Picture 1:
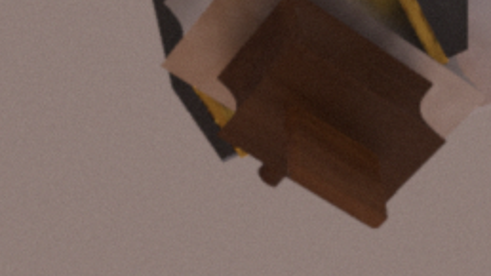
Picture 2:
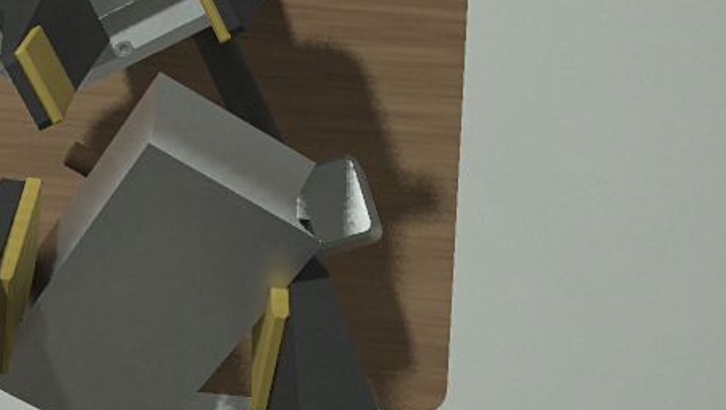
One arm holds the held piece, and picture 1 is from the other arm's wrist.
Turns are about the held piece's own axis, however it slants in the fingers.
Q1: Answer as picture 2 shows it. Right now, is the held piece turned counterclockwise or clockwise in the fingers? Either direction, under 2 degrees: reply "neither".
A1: clockwise
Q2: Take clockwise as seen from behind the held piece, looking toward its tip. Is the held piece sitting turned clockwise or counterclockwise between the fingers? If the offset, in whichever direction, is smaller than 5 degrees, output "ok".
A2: clockwise
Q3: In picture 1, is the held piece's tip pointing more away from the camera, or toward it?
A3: toward
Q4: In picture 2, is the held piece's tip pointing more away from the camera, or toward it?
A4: away
